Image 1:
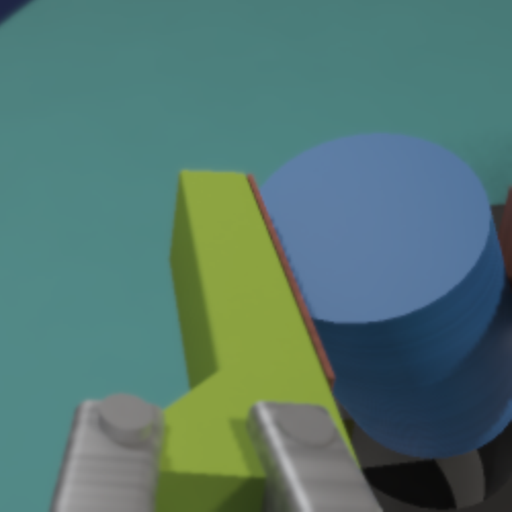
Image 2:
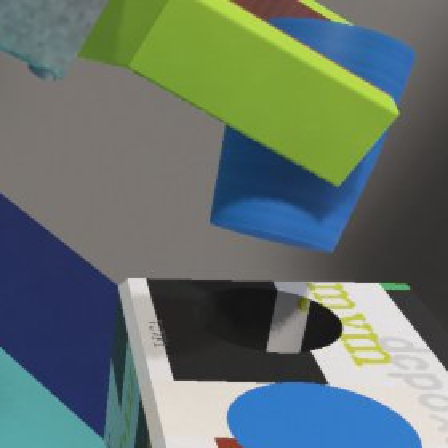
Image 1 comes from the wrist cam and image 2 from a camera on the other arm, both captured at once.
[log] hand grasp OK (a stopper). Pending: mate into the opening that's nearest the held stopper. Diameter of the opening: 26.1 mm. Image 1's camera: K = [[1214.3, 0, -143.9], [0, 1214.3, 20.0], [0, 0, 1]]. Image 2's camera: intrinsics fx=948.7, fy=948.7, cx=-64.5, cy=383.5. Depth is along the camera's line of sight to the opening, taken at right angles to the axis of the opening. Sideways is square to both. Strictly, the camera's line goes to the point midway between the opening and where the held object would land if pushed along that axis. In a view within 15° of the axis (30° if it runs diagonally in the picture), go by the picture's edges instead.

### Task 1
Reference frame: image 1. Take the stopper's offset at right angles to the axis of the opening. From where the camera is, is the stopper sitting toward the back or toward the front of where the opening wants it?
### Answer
front

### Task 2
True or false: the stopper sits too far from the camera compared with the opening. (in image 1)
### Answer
False

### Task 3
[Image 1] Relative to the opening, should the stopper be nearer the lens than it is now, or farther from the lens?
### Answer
Farther

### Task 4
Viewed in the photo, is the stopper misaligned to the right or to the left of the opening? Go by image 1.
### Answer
Left

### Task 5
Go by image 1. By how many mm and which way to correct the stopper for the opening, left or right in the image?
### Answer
1 mm right

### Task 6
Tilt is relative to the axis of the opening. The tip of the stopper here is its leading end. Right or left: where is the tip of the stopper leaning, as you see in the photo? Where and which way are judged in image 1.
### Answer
right

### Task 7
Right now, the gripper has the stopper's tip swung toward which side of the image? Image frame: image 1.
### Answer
Right
